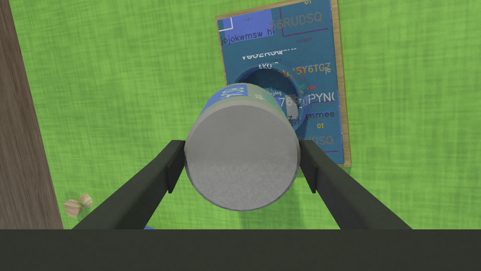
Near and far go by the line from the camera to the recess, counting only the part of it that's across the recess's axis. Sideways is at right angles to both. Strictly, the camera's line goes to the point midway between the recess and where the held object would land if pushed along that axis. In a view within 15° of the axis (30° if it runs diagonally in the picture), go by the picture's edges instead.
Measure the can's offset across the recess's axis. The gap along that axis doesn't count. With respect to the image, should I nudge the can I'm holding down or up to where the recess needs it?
up

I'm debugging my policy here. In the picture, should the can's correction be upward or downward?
Upward

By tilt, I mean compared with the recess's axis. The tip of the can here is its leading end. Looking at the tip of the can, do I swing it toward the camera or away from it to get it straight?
Toward

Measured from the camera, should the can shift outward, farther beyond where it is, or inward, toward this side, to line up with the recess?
Inward

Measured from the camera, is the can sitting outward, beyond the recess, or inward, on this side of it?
Outward

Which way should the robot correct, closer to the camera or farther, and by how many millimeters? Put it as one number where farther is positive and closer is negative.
-2.5 mm

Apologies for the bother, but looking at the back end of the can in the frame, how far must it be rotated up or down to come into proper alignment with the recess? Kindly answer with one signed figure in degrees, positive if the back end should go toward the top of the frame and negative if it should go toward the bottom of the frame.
+11°

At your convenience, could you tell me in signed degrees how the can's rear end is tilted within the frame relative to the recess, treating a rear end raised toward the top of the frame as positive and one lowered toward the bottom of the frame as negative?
-11°

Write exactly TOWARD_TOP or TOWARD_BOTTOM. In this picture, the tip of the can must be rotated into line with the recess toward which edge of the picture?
TOWARD_BOTTOM
